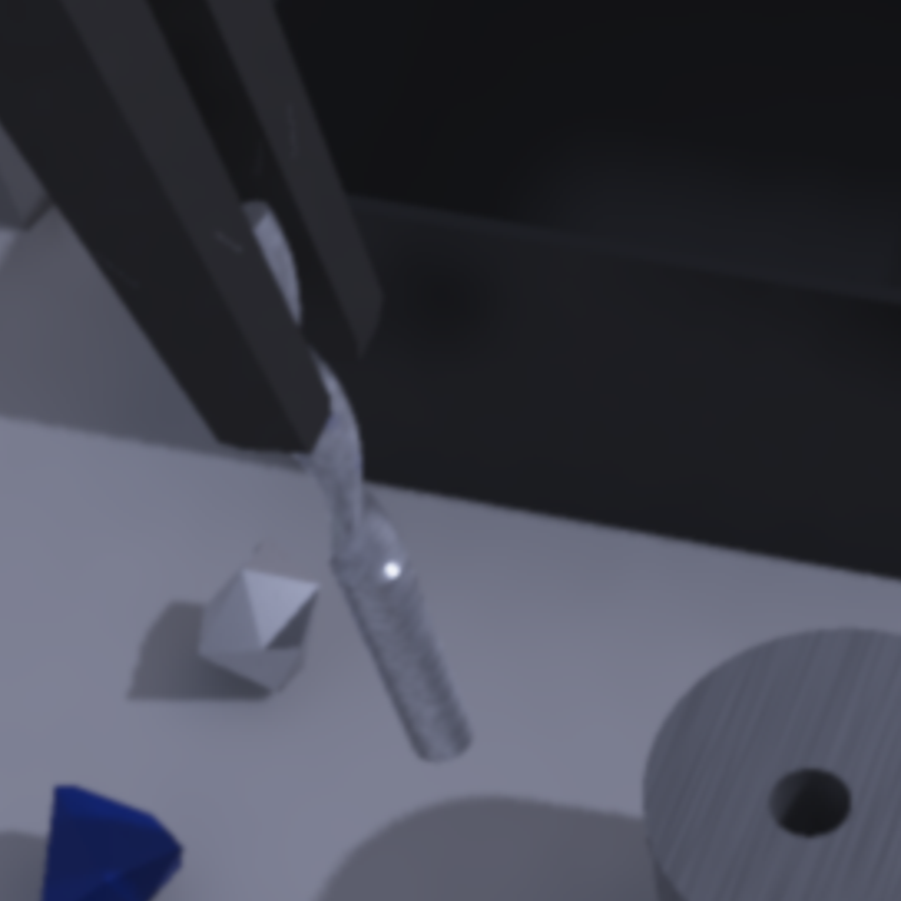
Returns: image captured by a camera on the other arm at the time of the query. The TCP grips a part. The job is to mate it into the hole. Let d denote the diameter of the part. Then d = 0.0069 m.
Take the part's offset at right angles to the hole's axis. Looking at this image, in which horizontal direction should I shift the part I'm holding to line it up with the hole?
To the right.

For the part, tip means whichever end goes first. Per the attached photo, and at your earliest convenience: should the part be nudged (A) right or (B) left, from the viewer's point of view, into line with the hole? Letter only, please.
A

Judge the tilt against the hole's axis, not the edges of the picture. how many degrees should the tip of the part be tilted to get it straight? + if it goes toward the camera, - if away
+2.2°

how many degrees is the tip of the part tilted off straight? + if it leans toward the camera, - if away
-2.2°

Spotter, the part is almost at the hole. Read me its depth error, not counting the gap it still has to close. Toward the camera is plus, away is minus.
-14.1 mm

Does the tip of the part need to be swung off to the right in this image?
No.

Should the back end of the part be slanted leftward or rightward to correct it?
It should be slanted rightward.

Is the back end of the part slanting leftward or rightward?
It slants leftward.
